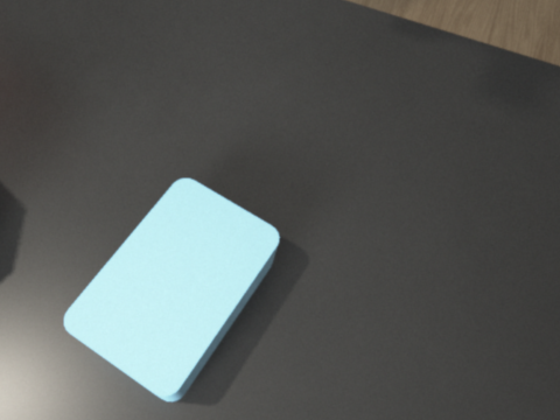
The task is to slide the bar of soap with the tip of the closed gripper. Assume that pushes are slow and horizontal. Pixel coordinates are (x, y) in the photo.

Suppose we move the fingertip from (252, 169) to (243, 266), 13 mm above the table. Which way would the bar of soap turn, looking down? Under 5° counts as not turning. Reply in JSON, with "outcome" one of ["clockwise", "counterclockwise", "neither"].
{"outcome": "clockwise"}
